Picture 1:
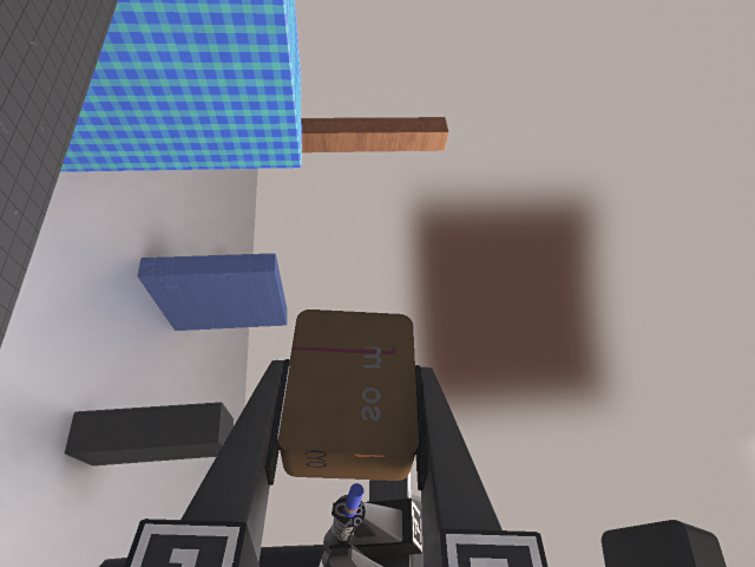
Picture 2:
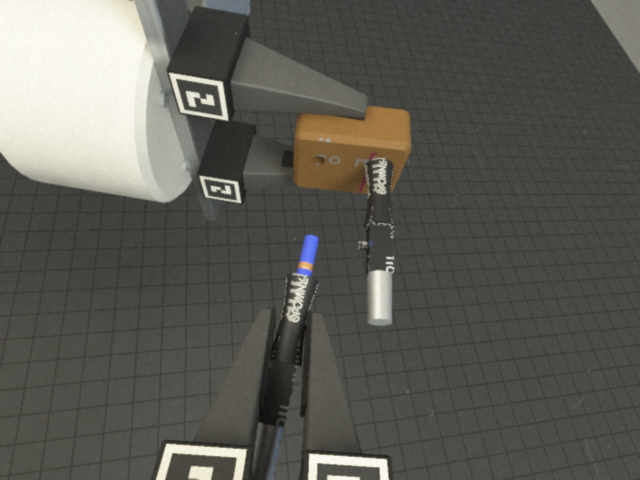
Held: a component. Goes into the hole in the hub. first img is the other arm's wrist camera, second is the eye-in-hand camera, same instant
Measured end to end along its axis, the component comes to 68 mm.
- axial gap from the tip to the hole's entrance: 29.8 mm
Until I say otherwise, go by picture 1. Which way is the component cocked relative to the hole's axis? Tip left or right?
right
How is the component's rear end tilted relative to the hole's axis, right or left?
left
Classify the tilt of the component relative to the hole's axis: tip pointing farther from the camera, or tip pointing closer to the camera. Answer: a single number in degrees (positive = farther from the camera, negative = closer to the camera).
8
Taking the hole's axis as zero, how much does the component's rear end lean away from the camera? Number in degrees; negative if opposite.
-8
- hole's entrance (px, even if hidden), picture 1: (362,447)
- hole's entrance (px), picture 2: (318,160)
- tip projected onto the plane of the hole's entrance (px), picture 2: (318,160)
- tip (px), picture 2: (312,237)
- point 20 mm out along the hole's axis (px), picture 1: (359,477)
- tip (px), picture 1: (357,490)
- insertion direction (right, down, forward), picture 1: [0.07, -0.67, -0.74]
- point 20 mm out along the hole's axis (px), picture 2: (314,210)
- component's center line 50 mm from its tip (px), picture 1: (333,555)
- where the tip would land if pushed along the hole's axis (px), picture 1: (361,447)
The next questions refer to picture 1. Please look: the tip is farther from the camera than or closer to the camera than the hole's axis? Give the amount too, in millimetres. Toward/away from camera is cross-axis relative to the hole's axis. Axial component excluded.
0.0 mm
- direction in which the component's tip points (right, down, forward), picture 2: [0.20, -0.92, 0.34]
